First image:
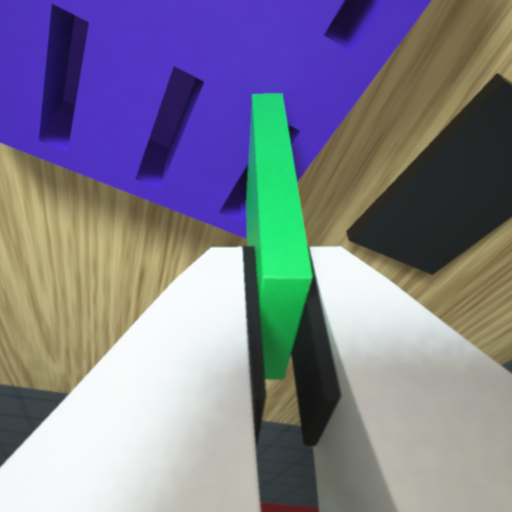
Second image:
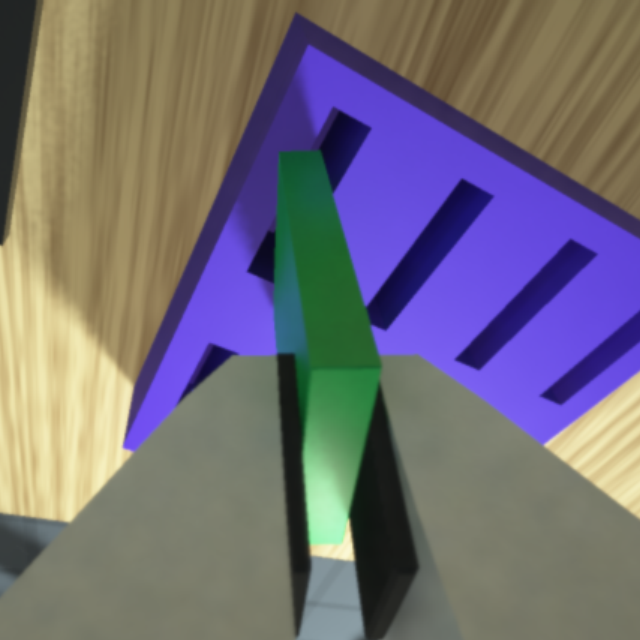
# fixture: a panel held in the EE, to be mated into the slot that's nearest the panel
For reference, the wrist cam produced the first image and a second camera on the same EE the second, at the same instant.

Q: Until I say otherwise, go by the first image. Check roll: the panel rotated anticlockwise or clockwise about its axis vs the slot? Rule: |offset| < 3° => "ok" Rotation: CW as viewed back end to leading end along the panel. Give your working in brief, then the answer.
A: Across its leading end, its midline runs from (248, 156) to (275, 156)
Matched to the slot, that would run from (250, 150) to (273, 161)
So it's rolled about 26° anticlockwise
Answer: Anticlockwise
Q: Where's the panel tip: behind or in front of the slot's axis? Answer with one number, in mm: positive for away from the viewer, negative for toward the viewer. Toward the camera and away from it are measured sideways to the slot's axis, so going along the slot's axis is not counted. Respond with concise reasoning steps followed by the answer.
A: The first image: leading end at (261, 156), slot at (255, 175)
The second image: leading end at (294, 239), slot at (303, 206)
Let g be the gap along the axis, d the offset away from the first image's camera, and s the offset to the right in the first image
s ≈ 1.9 mm
In the first image it looks -4.6 mm out along the axis: 0.55 g + 0.84 d - 0.01 s = -4.6
In the second image it looks 4.9 mm out along the axis: 0.42 g - 0.9 d - 0.12 s = 4.9
Solving: g = 0.2 mm, d = -5.6 mm
Answer: -5.6
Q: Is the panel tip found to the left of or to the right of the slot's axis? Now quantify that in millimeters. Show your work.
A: Leading end at (261, 156), slot at (255, 175)
Gap along the axis ≈ 0.2 mm
Pushed straight in, it lands at (261, 155)
Its miss has a component of 7.6 px to the right
Scale that way ≈ 3.93 px/mm
Offset = 7.6 / 3.93 = 1.9 mm
Answer: Right, 1.9 mm
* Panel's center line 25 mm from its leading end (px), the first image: (266, 220)
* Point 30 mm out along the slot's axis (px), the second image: (322, 304)
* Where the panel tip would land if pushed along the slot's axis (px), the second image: (293, 239)
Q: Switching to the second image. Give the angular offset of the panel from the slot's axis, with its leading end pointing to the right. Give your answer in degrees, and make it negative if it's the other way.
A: 0
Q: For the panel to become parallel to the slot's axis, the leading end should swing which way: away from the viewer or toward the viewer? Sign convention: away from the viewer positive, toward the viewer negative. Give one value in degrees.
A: 0
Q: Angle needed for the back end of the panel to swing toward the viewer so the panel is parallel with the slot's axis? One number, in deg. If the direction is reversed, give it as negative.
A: 0
